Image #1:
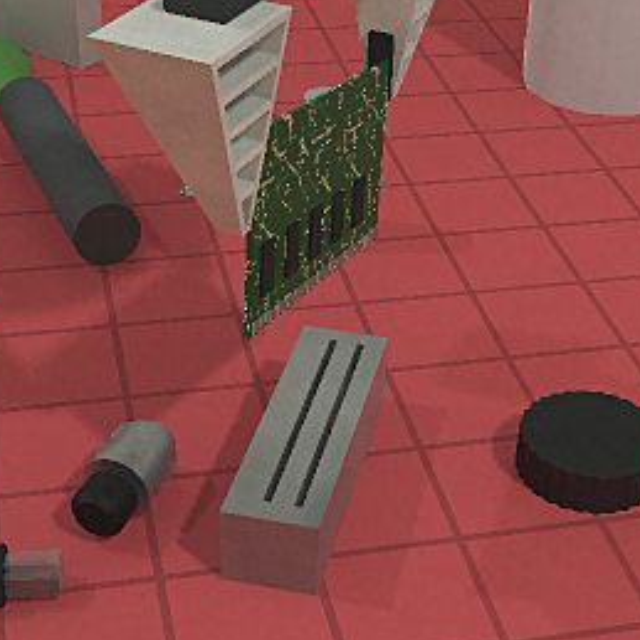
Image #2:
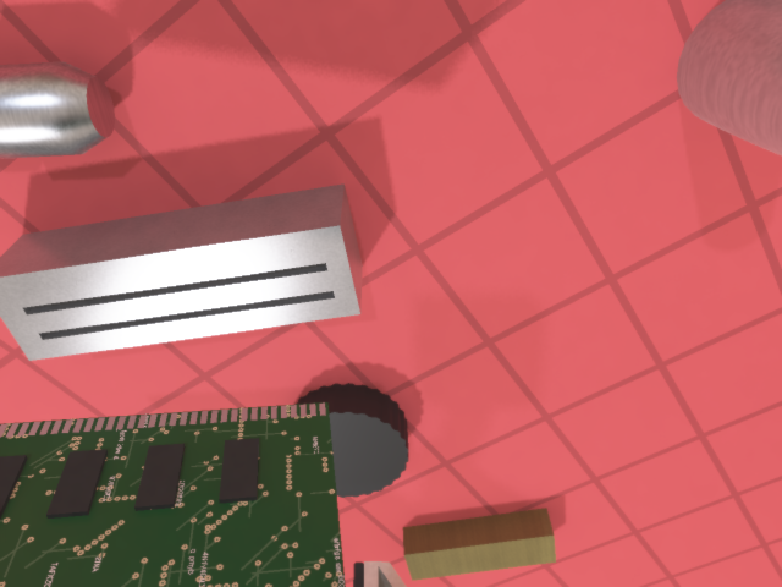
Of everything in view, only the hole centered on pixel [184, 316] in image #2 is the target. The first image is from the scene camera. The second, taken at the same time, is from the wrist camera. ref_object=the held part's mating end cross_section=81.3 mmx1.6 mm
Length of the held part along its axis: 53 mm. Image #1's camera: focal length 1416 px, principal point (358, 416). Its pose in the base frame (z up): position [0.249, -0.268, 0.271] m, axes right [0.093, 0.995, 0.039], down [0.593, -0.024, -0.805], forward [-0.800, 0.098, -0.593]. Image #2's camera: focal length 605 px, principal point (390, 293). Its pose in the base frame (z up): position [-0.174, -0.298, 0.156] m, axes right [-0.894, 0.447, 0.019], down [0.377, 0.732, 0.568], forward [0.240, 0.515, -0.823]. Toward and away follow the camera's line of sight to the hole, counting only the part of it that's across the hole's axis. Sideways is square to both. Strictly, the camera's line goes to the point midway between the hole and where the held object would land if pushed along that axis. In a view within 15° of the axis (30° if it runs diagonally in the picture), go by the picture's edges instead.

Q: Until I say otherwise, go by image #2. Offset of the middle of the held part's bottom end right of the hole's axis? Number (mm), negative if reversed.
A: -2.3
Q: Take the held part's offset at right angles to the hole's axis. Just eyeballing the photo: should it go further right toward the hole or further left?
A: It should go further right.
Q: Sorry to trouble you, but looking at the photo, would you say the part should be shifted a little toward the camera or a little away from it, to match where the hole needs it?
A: away
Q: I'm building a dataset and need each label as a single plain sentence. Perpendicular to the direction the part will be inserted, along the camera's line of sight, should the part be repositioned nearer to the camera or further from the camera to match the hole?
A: It should be repositioned further from the camera.
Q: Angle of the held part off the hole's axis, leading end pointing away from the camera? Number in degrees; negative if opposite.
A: 5
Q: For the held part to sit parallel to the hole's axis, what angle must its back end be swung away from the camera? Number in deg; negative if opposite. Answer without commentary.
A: 5
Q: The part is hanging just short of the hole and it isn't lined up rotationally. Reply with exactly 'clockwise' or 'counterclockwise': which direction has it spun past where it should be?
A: clockwise
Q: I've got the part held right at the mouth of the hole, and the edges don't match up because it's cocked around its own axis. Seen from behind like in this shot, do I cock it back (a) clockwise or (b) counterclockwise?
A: b
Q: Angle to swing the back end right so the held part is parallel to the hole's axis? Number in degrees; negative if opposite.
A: -6
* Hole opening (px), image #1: (331, 419)
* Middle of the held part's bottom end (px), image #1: (315, 284)
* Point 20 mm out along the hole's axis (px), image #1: (333, 362)
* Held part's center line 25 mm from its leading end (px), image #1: (320, 198)
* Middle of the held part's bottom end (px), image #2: (127, 417)
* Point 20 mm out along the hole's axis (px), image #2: (162, 365)
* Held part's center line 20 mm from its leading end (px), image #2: (103, 498)
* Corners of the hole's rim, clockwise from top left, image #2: (42, 332), (328, 291), (330, 298), (46, 339)
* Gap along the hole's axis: 43.5 mm
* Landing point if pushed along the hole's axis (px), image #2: (183, 295)
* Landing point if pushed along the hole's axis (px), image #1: (312, 411)
